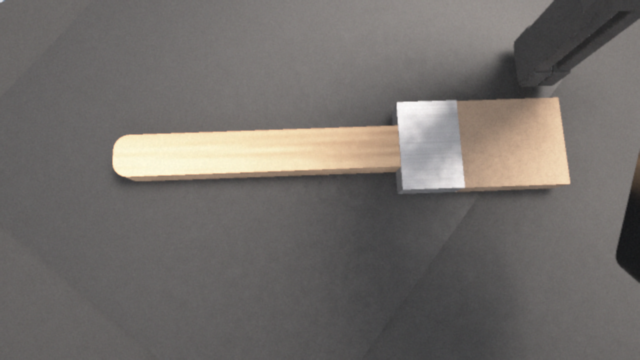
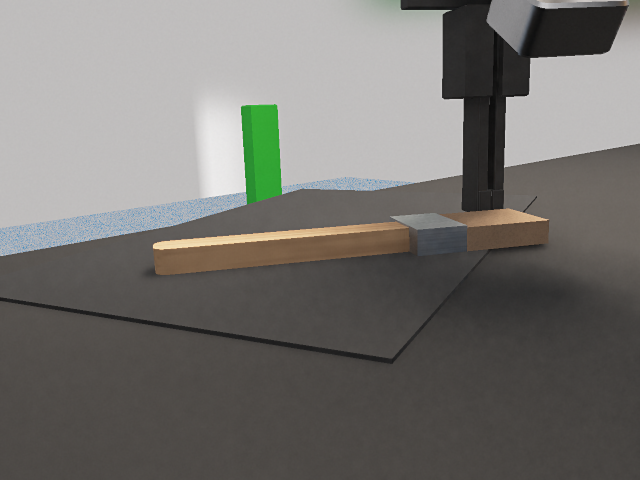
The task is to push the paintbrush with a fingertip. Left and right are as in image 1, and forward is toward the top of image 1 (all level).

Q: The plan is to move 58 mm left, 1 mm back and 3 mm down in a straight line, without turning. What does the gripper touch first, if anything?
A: Nothing
